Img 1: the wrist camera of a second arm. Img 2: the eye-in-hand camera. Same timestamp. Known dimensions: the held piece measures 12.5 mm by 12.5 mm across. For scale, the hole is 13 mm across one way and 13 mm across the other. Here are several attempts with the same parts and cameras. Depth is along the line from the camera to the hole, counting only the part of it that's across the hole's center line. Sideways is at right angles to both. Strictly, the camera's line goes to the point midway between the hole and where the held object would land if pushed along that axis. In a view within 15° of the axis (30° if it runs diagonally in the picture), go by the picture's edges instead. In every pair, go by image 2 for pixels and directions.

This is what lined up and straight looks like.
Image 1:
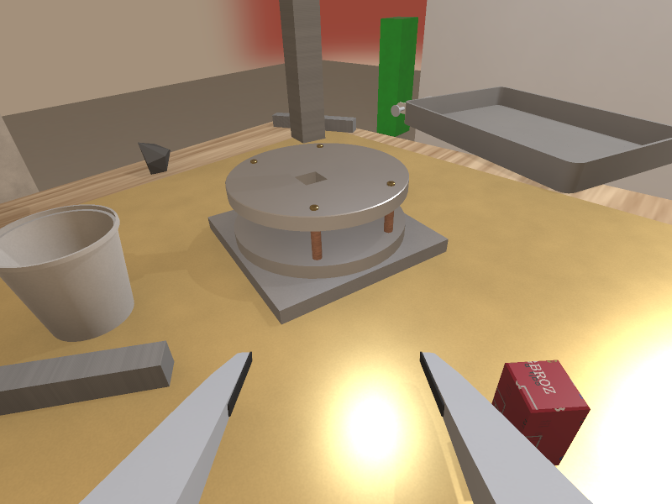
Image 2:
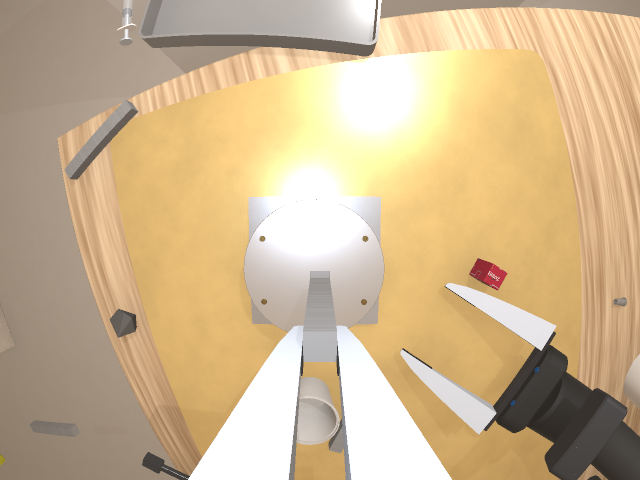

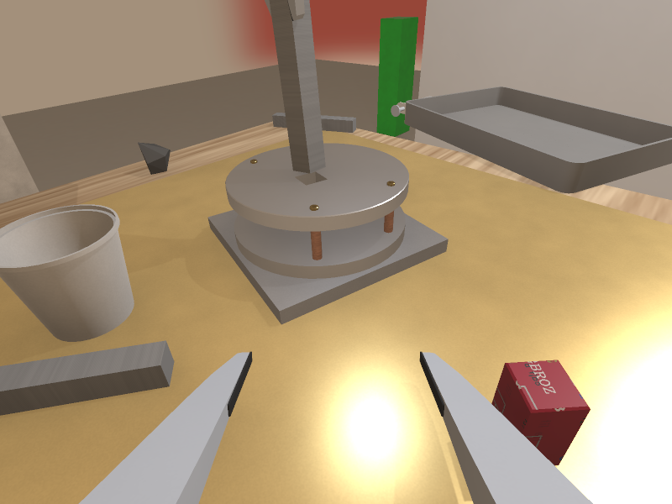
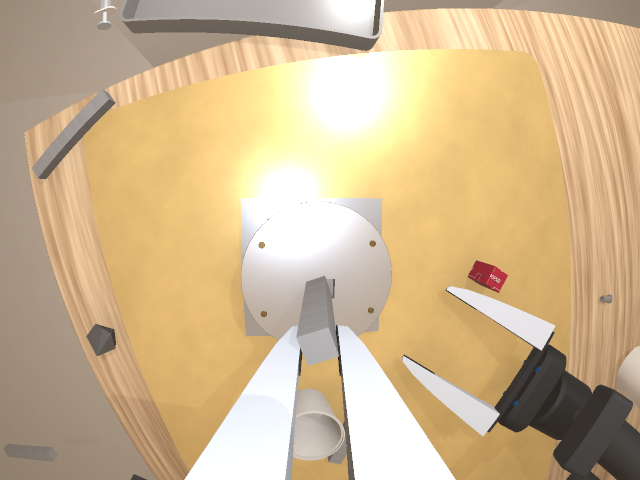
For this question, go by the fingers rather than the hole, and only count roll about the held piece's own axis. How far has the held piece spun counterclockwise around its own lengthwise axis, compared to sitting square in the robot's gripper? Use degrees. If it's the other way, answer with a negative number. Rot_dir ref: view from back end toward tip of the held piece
+18.8
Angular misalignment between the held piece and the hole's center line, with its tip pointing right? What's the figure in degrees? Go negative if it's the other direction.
+5.9
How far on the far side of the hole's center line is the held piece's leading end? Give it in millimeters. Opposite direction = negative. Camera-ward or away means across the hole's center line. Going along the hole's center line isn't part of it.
-3
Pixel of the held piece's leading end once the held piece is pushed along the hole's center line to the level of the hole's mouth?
(318, 286)
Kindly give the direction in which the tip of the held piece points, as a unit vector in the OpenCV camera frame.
[0.00, -0.10, 0.99]

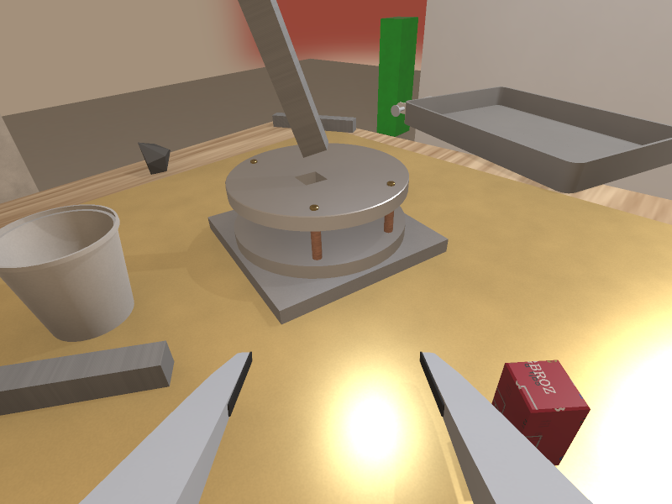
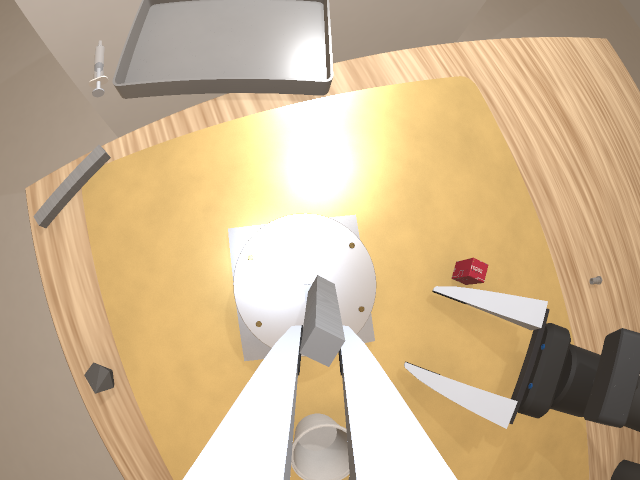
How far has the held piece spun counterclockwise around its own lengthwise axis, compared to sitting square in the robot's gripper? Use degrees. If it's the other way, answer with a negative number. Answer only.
-28.5
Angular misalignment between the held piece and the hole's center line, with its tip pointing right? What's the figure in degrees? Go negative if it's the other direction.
+8.0
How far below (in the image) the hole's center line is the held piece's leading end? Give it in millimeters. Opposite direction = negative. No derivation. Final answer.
-3
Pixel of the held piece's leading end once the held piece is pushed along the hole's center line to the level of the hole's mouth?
(317, 288)
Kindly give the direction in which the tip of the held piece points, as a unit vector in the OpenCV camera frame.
[0.00, -0.10, 0.99]

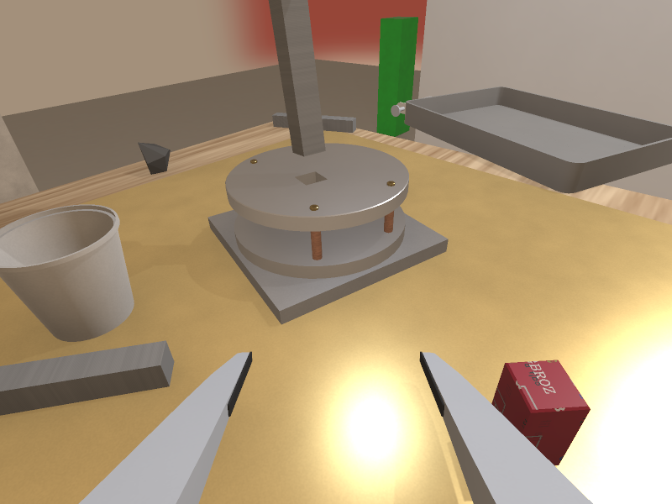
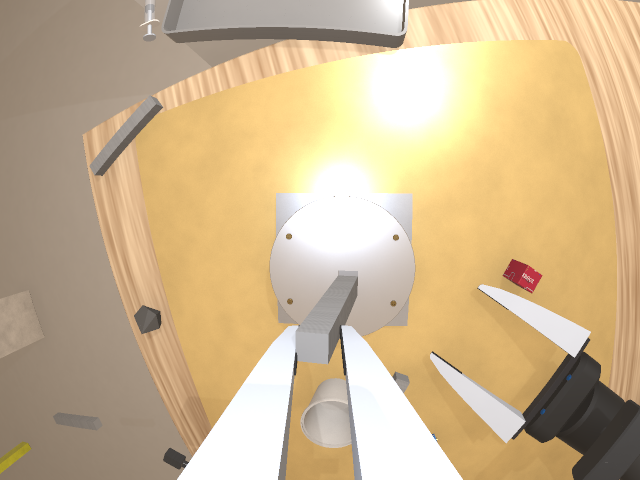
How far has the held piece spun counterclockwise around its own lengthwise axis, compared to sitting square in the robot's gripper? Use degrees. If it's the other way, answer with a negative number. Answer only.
+0.2
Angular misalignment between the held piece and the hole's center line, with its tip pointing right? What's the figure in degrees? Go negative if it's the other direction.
+7.2
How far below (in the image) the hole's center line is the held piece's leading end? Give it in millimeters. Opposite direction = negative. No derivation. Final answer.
0
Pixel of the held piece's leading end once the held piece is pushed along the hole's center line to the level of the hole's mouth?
(348, 280)
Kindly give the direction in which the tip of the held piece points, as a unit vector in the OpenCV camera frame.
[0.22, -0.13, 0.97]

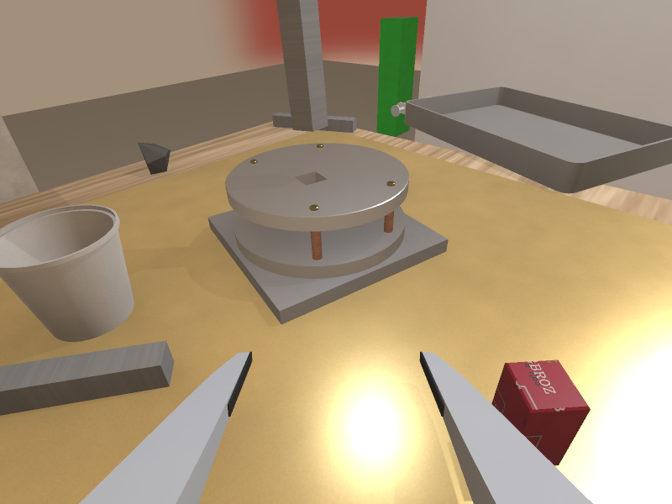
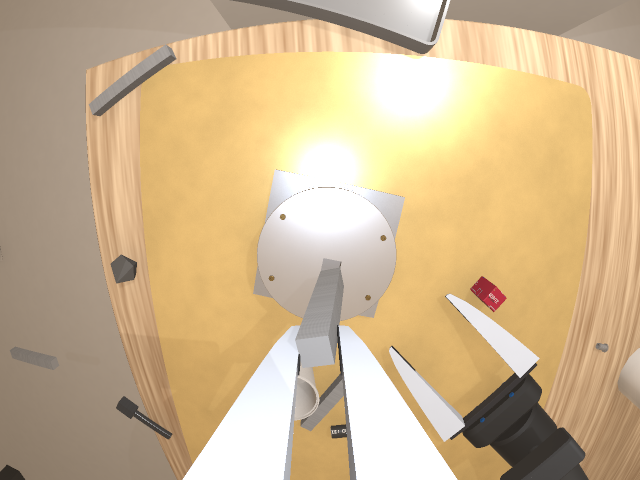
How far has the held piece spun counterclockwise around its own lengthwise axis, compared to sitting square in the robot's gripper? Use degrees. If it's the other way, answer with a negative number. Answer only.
+11.8
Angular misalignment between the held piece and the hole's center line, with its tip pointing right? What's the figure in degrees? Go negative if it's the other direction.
+4.7
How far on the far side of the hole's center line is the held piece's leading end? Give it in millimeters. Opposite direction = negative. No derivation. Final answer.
-1
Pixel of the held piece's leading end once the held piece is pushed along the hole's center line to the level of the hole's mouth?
(331, 266)
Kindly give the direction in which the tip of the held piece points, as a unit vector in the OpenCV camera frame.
[0.10, -0.19, 0.98]

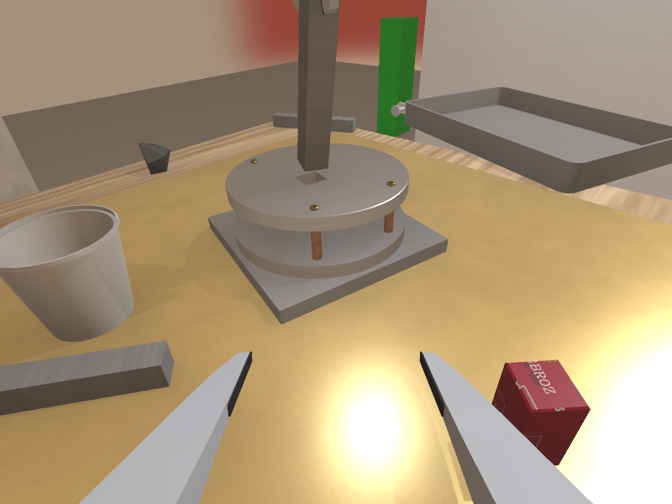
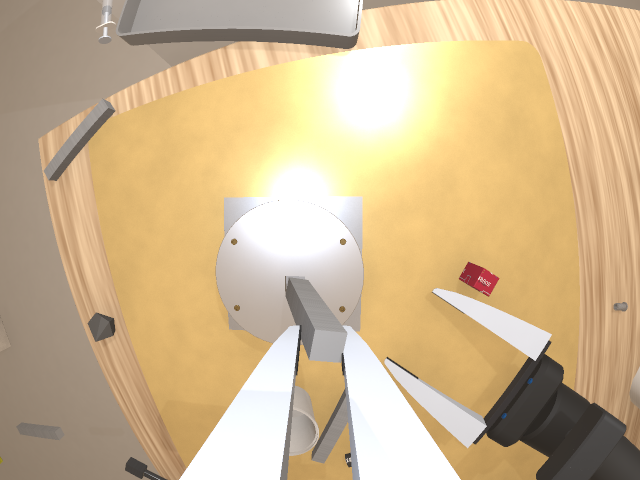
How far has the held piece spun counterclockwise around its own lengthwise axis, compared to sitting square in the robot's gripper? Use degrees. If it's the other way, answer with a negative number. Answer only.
-10.8
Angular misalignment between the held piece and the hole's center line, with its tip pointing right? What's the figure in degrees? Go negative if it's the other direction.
-11.0
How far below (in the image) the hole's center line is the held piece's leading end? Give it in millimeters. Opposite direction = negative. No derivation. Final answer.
-1
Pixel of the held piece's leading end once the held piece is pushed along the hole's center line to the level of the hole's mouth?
(297, 285)
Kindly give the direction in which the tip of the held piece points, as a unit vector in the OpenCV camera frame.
[-0.19, -0.10, 0.98]
